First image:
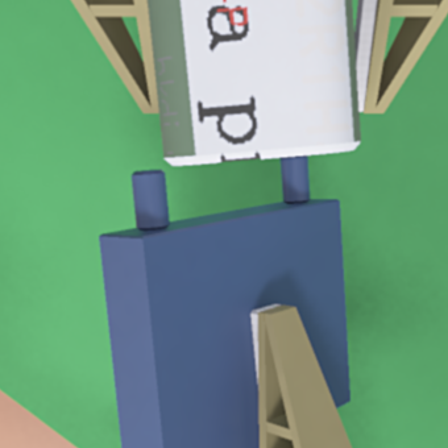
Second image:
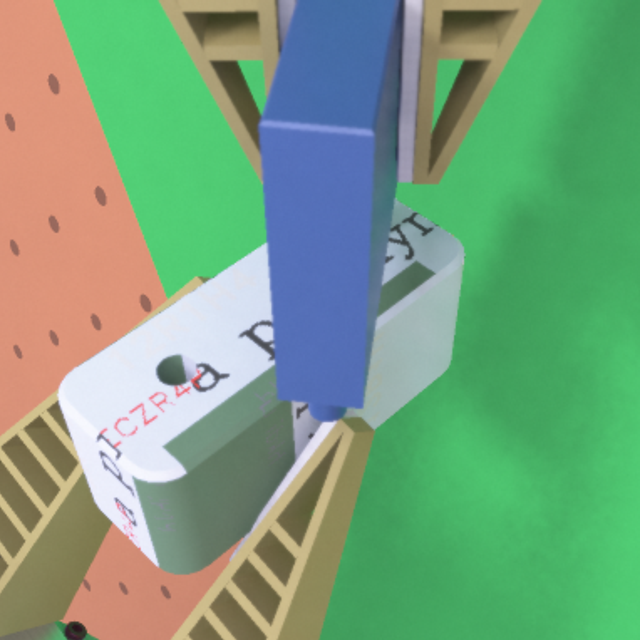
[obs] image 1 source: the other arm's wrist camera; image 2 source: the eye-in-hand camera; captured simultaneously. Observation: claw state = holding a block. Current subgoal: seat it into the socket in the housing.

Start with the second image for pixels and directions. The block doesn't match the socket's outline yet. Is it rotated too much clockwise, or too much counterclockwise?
It's rotated too much counterclockwise.
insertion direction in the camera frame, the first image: [-0.09, -0.98, -0.17]
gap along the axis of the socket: 1.4 mm
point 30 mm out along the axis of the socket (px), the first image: (296, 313)
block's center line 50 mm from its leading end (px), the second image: (350, 25)
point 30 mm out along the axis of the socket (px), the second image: (257, 153)
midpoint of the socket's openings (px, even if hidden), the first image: (283, 150)
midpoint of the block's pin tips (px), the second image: (345, 312)
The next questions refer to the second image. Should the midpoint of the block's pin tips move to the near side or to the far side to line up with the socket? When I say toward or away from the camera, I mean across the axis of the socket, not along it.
far side
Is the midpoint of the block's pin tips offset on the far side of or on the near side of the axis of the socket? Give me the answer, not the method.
near side
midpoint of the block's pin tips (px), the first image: (227, 161)
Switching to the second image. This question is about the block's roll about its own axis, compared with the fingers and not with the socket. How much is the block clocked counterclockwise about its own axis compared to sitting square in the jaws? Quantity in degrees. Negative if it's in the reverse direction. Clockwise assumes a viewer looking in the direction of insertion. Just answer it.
-7
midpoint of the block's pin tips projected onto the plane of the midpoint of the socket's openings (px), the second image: (345, 318)
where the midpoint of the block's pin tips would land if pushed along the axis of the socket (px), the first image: (227, 154)
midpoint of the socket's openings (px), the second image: (270, 305)
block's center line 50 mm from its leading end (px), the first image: (247, 413)
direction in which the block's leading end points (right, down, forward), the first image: [-0.07, -0.98, -0.17]
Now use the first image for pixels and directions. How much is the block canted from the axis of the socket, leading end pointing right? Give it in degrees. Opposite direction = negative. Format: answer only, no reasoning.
1
